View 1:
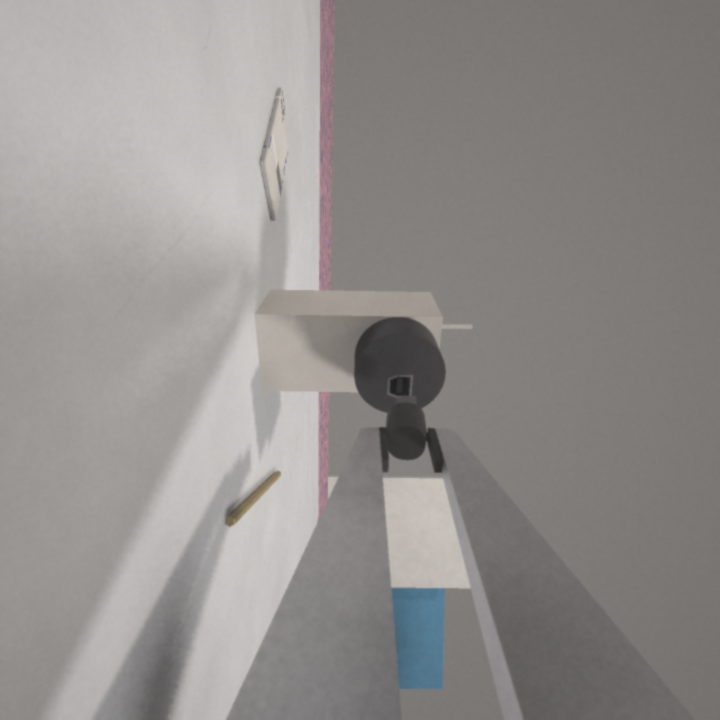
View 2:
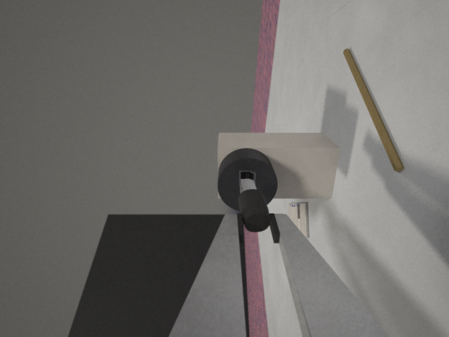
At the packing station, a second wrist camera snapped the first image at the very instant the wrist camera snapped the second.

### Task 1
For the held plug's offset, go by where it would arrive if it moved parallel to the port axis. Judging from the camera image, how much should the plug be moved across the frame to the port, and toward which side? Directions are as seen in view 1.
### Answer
0.9 mm toward the left
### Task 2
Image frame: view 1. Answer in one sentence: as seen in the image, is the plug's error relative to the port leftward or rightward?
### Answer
Its error is rightward.
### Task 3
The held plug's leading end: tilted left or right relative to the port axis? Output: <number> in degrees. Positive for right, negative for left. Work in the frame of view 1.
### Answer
3
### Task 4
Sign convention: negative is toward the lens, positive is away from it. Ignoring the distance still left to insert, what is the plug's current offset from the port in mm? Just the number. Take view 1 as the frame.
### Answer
1.9
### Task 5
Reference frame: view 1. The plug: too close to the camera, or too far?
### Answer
Too far
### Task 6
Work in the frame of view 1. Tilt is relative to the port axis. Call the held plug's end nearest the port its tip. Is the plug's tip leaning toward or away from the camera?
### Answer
It's leaning away from the camera.
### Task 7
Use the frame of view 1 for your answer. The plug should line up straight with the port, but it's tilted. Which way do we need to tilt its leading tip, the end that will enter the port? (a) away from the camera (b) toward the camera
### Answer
b
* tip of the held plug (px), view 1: (405, 405)
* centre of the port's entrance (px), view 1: (399, 386)
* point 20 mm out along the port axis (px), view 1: (404, 414)
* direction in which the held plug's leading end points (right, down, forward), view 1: [0.09, -0.28, 0.96]
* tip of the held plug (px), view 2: (246, 184)
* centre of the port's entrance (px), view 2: (247, 178)
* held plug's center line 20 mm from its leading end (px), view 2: (253, 208)
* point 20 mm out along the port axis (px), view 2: (250, 195)
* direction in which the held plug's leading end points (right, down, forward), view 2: [-0.10, -0.54, 0.84]
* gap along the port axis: 0.0112 m
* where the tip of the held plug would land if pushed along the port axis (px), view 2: (245, 176)
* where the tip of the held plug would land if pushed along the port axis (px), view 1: (402, 390)
